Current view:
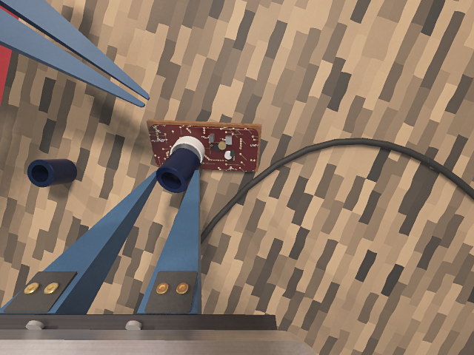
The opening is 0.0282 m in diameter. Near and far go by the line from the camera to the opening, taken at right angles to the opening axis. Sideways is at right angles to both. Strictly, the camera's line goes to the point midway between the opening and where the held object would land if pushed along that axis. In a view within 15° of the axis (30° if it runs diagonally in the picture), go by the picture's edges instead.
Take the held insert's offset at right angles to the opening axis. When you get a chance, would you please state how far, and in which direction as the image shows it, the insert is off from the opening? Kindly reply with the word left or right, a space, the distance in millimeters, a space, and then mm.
right 2.0 mm
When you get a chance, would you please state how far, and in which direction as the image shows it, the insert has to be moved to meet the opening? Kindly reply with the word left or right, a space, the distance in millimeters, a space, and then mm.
left 2.0 mm
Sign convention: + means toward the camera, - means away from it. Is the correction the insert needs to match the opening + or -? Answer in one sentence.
The correction is -.
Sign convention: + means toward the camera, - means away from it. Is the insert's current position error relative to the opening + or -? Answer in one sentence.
The error is +.
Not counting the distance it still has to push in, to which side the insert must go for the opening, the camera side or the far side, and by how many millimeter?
To the far side, 2.0 mm.
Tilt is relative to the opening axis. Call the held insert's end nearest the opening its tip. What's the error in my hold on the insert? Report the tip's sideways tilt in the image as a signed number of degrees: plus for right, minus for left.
6.3°
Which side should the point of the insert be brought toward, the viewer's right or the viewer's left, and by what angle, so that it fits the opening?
The viewer's left, 6.3°
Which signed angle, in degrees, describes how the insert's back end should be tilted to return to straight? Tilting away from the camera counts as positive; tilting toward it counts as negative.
-10.1°
